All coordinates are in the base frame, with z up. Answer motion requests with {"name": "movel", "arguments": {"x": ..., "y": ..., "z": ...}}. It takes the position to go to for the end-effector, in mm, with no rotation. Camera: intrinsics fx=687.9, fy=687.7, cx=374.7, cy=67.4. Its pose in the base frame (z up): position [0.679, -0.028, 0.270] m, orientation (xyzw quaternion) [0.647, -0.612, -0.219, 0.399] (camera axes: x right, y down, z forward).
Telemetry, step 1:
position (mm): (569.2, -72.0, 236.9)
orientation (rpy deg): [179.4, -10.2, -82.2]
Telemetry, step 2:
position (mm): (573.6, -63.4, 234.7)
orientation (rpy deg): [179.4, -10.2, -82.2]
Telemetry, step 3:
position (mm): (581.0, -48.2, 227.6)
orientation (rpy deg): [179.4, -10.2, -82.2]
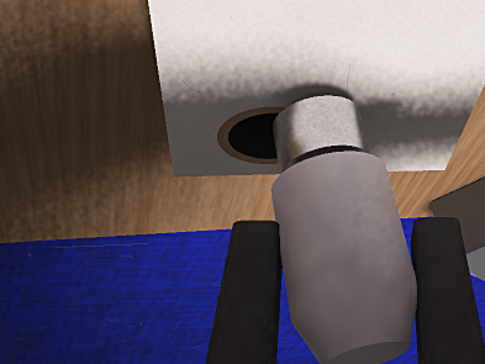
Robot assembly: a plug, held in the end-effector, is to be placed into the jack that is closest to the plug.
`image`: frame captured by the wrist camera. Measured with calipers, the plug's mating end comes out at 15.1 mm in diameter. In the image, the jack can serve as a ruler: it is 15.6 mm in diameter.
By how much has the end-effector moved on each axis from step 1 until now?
(11.8, 23.8, -9.3)
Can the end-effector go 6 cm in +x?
{"name": "movel", "arguments": {"x": 641.0, "y": -48.2, "z": 227.6}}
